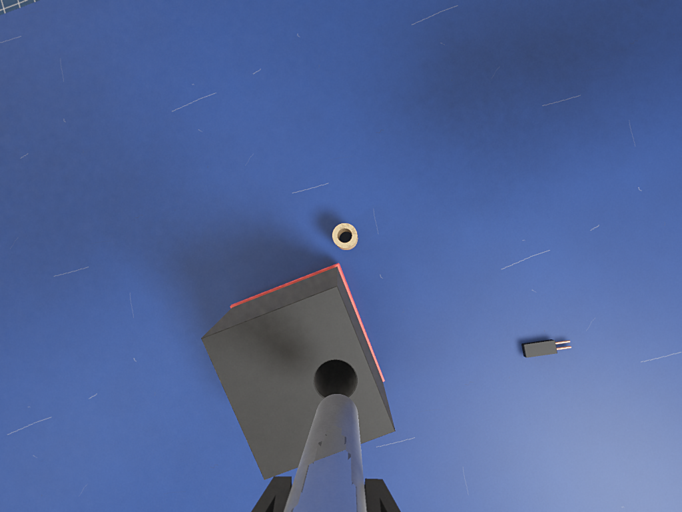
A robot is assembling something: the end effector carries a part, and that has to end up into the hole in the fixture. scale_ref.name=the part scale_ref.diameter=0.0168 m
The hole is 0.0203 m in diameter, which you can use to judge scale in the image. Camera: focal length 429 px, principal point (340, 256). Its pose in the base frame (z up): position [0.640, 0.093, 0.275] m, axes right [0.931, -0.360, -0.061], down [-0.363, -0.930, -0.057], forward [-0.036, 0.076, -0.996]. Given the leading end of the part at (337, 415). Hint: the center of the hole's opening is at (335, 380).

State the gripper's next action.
Tilt the part's rear end 14° away from the camera, pivoting on its tip. Then push it straight in.

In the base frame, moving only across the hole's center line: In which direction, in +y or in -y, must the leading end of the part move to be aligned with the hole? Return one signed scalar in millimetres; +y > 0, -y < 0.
0.4

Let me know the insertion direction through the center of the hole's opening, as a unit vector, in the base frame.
[0.00, 0.19, -0.98]

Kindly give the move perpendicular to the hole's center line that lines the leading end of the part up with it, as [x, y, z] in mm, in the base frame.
[-0.7, 0.4, 0.1]

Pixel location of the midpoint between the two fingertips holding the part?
(328, 482)

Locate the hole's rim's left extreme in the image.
(314, 380)

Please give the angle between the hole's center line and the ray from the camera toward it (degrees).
23

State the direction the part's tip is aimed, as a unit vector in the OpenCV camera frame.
[0.02, 0.13, 0.99]

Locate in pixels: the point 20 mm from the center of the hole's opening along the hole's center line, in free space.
(335, 399)

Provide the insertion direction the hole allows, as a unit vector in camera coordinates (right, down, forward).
[-0.01, -0.12, 0.99]

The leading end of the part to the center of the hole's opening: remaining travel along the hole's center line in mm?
33.6 mm

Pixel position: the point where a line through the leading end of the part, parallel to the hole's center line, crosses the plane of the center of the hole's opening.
(337, 380)

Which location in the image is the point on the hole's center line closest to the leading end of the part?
(335, 414)

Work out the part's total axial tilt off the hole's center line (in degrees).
14
